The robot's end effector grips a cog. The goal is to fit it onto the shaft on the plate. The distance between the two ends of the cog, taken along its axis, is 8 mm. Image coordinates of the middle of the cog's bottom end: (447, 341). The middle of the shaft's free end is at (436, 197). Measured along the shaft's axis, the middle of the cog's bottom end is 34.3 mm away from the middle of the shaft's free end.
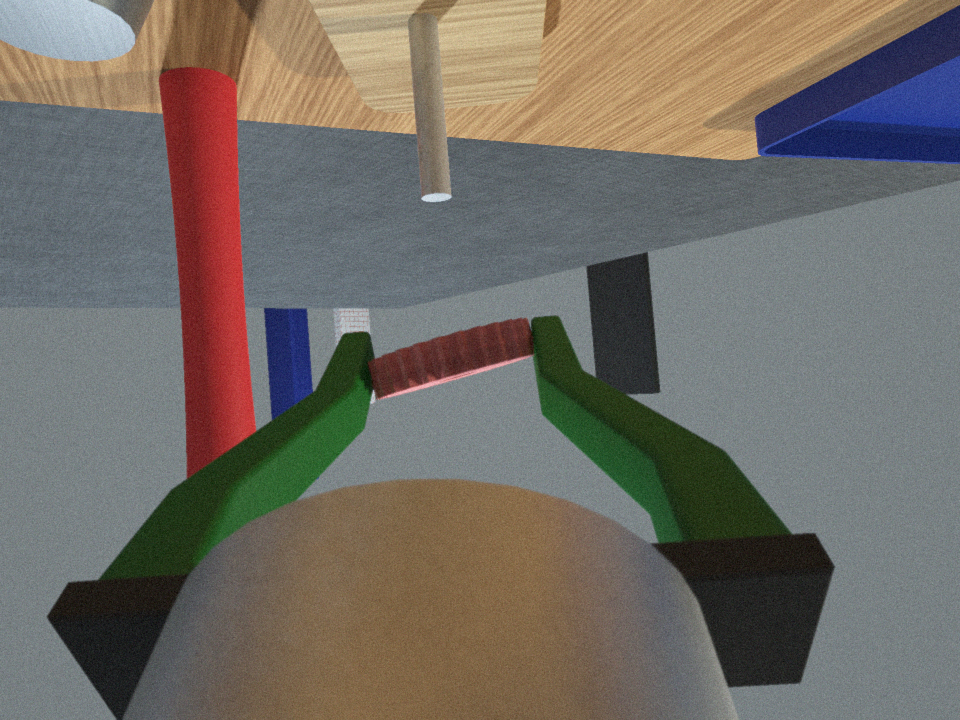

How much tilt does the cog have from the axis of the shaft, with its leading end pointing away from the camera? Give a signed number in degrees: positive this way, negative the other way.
2
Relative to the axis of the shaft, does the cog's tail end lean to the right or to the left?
Right
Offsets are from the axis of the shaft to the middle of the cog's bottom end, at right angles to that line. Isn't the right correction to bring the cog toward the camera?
No
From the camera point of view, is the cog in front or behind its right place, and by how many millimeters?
In front, 9.5 mm
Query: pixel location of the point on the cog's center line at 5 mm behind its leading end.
(453, 364)
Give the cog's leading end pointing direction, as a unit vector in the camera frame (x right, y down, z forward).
[-0.27, -0.96, 0.06]
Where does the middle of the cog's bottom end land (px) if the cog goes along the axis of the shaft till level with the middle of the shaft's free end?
(435, 186)
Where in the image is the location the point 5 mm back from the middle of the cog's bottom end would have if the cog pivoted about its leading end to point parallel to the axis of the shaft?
(449, 364)
